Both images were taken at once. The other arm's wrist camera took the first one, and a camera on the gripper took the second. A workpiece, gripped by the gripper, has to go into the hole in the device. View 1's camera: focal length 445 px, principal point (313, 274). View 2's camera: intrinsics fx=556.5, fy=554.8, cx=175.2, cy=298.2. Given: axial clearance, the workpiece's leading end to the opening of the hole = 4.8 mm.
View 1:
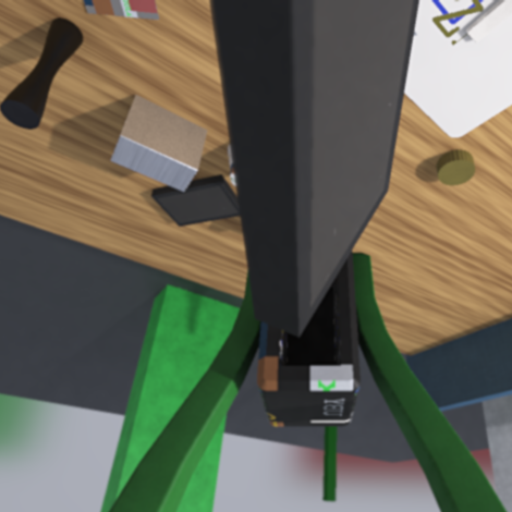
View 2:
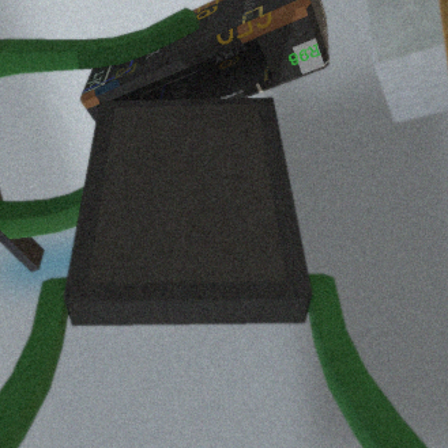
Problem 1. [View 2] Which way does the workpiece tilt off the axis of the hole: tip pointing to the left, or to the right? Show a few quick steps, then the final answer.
Tip at (186, 112)
50 mm back along its center line: (186, 206)
If it were straight, that would be at (165, 211)
The difference has a component of 19.2 px to the right
At about 3.42 px/mm, that's 19.2 / 3.42 = 5.6 mm
Its back end leans asin(5.6 / 50) = 6° that way, so its tip points to the left
So: Left
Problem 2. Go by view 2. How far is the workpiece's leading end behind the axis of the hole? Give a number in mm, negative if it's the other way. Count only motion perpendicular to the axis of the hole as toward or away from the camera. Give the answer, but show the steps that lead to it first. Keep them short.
View 2: tip at (186, 112), hole at (180, 92)
View 1: tip at (330, 248), hole at (310, 259)
Let g be the gap along the axis, d the offset away from view 2's camera, and s the offset to the right in view 2
s ≈ 3.4 mm
In view 2 it looks 6.0 mm out along the axis: 0.54 g + 0.84 d - 0.01 s = 6.0
In view 1 it looks 3.0 mm out along the axis: 0.6 g - 0.5 d + 0.63 s = 3.0
Solving: g = 4.8 mm, d = 4.1 mm
So: 4.1
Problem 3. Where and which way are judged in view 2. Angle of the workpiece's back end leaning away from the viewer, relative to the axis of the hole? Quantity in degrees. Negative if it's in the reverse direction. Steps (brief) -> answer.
If it were straight, the workpiece would be seen about 34° from end-on
It's seen about 31° from end-on
Its back end leans 34 - 31 = 3° toward the viewer, so its tip points away from the viewer
So: -3
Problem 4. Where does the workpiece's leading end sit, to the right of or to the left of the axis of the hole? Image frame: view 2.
Right
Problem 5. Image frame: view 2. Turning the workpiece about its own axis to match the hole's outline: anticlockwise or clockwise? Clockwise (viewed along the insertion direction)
Anticlockwise
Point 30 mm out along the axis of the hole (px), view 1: (310, 177)
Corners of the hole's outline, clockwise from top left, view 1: (288, 180), (334, 180), (341, 365), (279, 365)
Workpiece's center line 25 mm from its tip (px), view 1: (335, 168)
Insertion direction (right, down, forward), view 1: [0.00, 0.57, 0.82]
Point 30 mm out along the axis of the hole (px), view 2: (168, 145)
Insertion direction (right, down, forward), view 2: [0.13, -0.79, 0.60]
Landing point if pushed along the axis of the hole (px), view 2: (187, 104)
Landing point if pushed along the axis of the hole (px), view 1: (330, 259)
